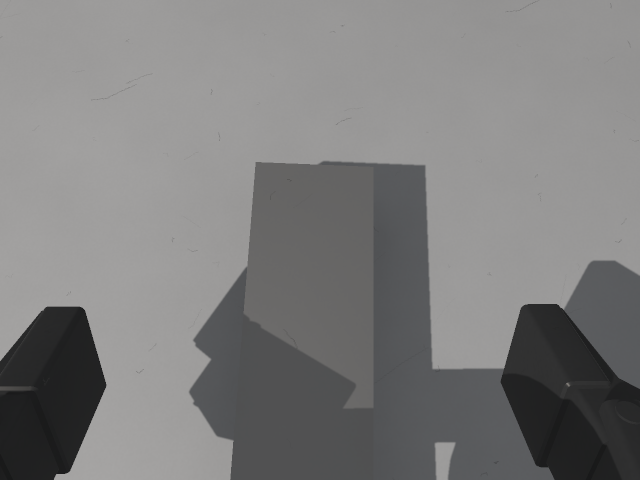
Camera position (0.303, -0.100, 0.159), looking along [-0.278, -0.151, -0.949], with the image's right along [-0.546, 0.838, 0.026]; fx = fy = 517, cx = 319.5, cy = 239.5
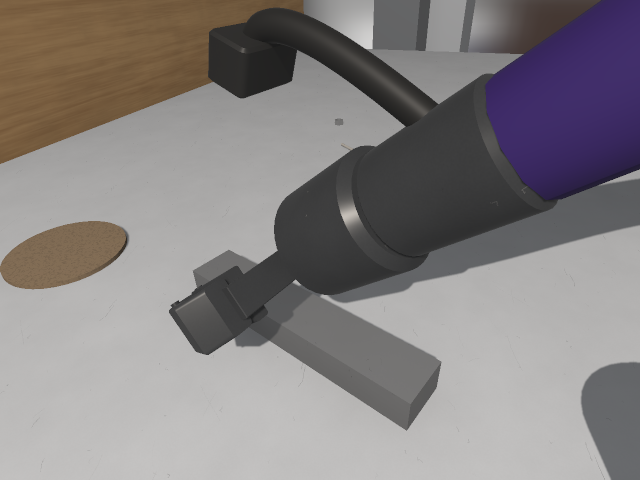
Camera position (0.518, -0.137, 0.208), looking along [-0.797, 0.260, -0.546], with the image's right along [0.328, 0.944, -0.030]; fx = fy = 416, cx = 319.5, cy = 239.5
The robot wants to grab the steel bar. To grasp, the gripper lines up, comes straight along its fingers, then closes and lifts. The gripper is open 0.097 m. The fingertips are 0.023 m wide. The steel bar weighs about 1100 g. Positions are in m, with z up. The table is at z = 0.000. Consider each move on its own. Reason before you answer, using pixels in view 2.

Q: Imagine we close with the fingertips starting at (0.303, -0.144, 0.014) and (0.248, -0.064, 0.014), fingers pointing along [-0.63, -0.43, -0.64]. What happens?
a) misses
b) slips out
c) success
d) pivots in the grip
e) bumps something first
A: Open fingertips: (212, 321) and (303, 252)
Their height above the table: 0.014 m
Way in: clear.
The fingers overlap it by 0.027 m from their tips.
Width at the pads: 0.038 m
Once gripped, the pads press on it about 10° from head-on.
Weight: about 1100 g
Center of mass: (300, 322)
That's more twist than the pads can resist.
Answer: d

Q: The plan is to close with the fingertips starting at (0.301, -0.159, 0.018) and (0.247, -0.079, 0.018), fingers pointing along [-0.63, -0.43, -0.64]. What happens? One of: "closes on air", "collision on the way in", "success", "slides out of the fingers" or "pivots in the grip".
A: Open fingertips: (187, 321) and (284, 251)
Their height above the table: 0.018 m
Way in: clear.
The fingers overlap it by 0.021 m from their tips.
Width at the pads: 0.035 m
Once gripped, the pads press on it head-on.
Weight: about 1100 g
Center of mass: (300, 322)
That's more twist than the pads can resist.
Answer: pivots in the grip
